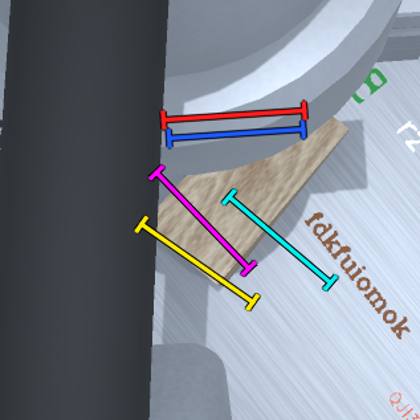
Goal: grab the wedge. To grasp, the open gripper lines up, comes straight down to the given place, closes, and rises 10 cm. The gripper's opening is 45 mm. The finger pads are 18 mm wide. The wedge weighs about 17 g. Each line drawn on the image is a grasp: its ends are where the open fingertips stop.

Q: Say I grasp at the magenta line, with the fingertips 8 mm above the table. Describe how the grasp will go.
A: It's held firmly, and lifts cleanly.
